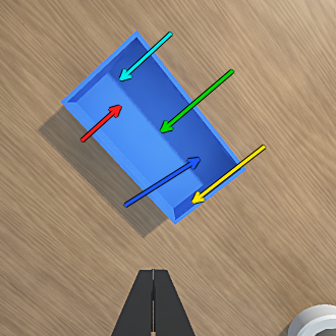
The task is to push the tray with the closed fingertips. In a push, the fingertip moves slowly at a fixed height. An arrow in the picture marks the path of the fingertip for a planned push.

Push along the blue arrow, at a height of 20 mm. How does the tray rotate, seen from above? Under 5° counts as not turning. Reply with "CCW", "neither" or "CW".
CCW
